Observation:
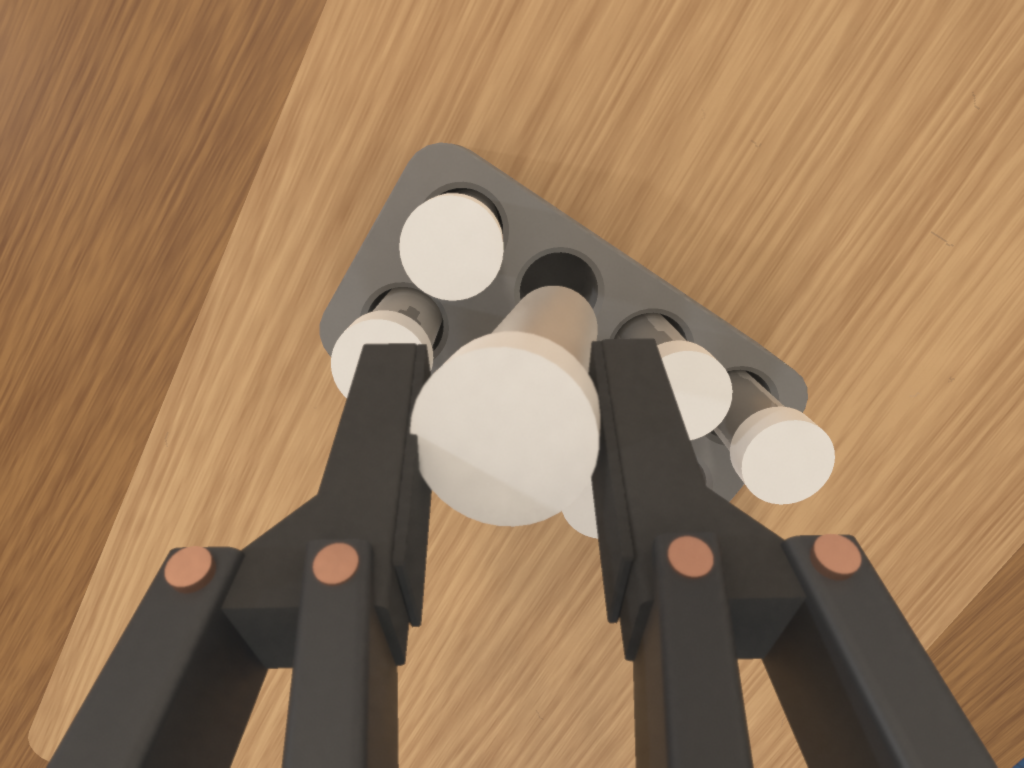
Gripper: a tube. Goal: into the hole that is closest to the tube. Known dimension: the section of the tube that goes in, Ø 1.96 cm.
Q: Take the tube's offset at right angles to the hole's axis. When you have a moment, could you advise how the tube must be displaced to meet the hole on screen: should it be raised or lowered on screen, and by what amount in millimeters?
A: Lowered, 1 mm
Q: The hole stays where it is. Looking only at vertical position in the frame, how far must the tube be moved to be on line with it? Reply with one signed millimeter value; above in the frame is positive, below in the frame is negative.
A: -1 mm
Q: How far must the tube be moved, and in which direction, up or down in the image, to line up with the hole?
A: 1 mm down
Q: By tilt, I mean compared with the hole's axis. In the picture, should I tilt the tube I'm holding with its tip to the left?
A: Yes
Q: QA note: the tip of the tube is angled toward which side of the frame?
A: Right
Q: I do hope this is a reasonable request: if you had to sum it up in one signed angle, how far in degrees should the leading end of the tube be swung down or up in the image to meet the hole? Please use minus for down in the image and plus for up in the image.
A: +3°
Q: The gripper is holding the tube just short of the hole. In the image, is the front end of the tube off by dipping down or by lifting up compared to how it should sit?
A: down
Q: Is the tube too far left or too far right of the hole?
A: left
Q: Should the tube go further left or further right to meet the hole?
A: right
